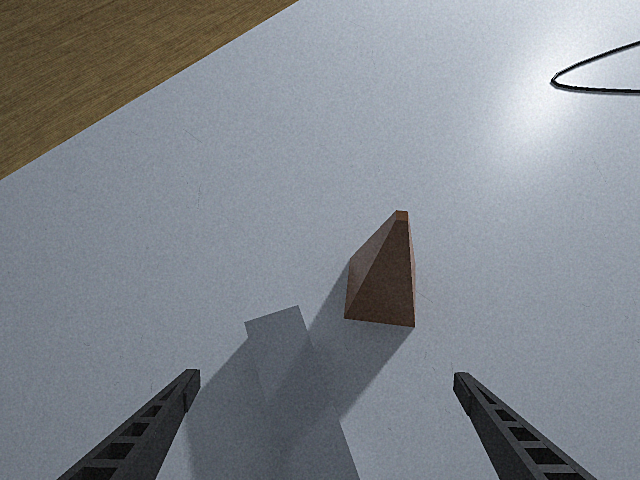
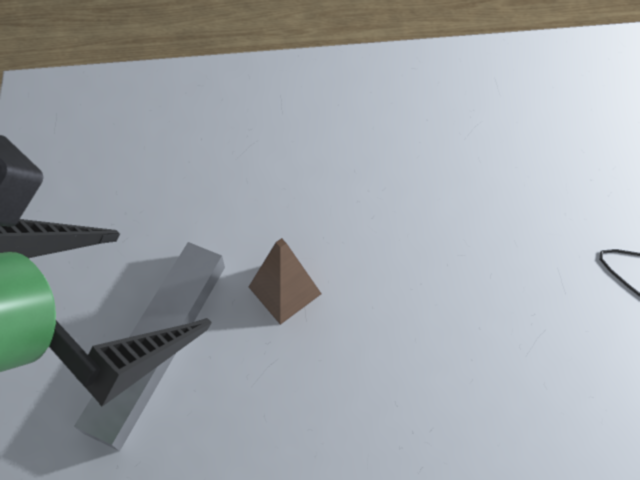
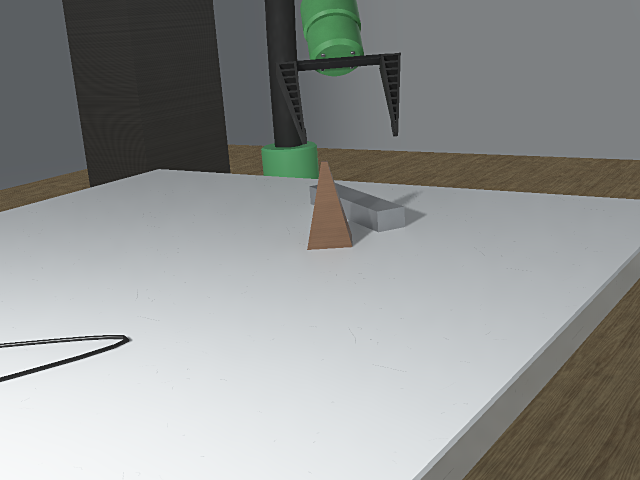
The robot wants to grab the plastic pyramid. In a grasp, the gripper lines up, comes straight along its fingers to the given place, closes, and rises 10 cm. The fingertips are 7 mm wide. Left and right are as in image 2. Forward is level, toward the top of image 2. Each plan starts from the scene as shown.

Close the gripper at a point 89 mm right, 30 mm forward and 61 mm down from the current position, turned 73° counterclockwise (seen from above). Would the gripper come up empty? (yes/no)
no

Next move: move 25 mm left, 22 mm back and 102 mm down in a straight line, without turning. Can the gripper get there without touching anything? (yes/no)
no

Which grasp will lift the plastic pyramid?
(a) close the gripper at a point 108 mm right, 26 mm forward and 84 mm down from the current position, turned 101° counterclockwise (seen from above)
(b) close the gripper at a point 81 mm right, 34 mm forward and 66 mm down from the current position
(b)

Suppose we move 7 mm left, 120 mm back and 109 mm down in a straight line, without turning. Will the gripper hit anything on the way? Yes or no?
Yes

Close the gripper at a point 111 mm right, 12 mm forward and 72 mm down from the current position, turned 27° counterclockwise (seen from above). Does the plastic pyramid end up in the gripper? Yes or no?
No

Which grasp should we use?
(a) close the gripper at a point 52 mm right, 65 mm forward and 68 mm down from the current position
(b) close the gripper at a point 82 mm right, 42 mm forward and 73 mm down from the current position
(b)
